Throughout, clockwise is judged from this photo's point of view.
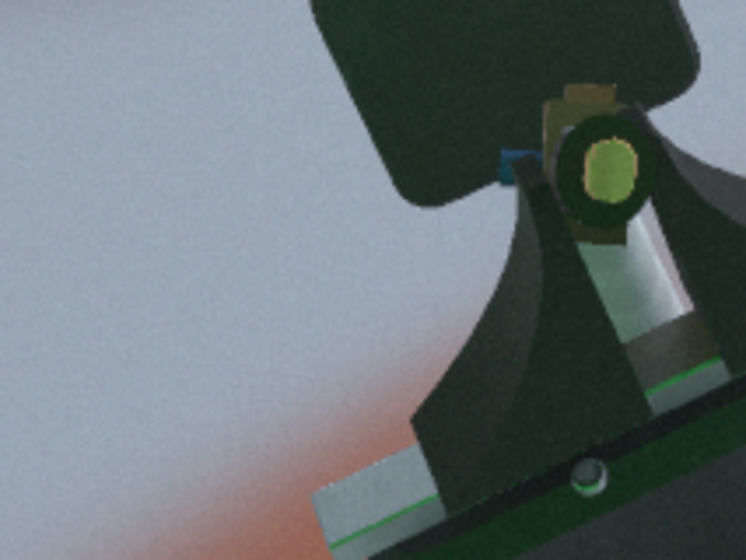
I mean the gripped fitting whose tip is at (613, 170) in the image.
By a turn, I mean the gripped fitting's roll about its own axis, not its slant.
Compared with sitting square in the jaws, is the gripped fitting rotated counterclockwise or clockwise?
Clockwise
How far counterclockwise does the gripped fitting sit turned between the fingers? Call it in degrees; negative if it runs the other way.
-29.0
